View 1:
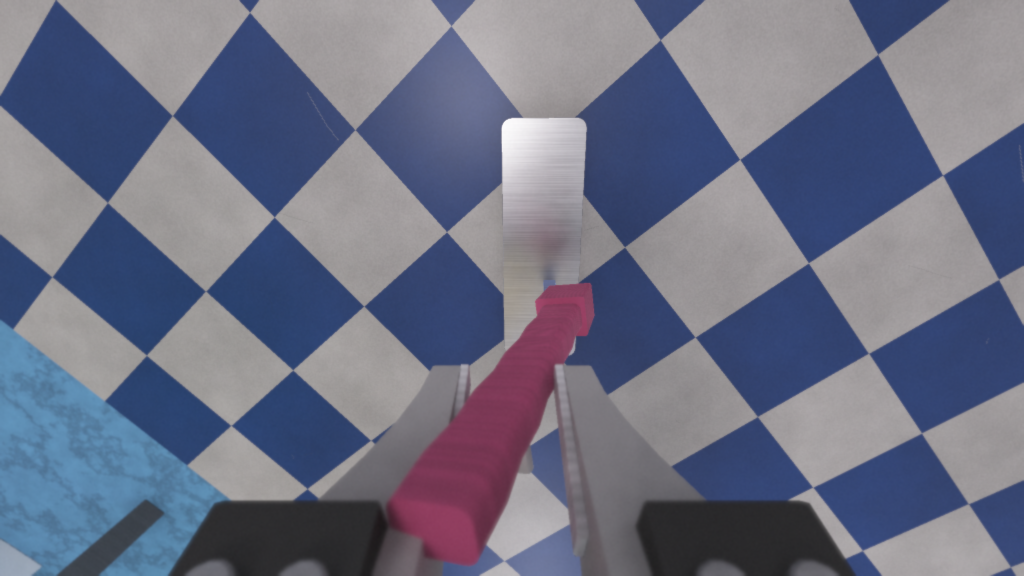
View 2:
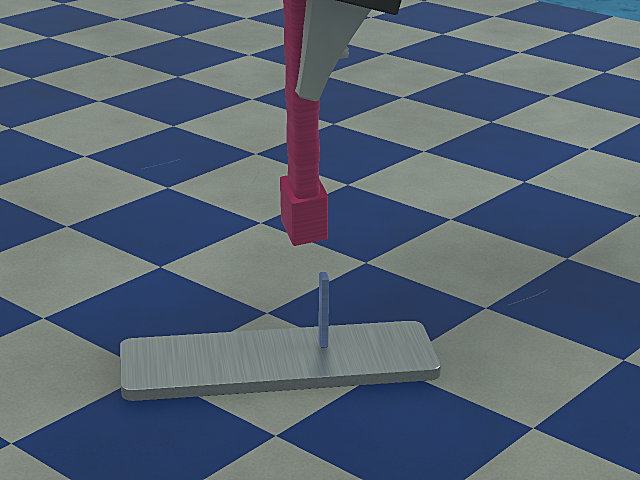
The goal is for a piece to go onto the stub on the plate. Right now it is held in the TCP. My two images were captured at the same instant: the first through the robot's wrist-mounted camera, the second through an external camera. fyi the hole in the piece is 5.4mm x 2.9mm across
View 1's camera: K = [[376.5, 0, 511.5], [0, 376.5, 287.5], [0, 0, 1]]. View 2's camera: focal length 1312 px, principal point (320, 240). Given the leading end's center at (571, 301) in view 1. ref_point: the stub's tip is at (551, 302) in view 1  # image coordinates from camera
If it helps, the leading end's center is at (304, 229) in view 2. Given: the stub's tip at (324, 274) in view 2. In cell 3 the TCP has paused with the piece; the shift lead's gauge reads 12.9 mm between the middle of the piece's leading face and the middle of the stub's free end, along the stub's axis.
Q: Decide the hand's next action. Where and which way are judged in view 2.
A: Tilt the piece's back end 15.0 degrees away from the camera, pivoting on its leading end. Roll it 8.9 degrees clockwise, as seen from its back end. Shift the piece 6.2 mm right and 4.6 mm towards the camera. Then slide it straight on.
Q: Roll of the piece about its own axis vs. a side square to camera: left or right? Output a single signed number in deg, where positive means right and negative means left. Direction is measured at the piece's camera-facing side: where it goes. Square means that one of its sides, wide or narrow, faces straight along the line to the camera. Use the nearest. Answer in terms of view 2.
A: 16.3
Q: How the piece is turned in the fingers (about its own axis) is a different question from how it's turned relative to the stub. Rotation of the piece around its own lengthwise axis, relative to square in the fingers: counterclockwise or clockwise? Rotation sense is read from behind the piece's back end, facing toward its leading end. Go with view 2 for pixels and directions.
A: counterclockwise
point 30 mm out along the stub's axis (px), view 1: (555, 339)
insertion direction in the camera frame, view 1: [0.06, -0.31, 0.95]
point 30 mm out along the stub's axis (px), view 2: (325, 183)
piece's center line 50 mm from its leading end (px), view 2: (302, 91)
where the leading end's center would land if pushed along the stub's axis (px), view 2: (304, 267)
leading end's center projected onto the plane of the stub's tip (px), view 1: (567, 288)
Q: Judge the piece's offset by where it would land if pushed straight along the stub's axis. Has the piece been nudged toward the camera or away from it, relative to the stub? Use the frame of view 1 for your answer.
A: Toward it
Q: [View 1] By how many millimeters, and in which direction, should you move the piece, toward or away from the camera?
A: 4.2 mm away from the camera
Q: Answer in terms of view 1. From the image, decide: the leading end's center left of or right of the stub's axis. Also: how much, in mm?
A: right, 6.5 mm
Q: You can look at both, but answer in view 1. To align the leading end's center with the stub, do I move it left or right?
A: left
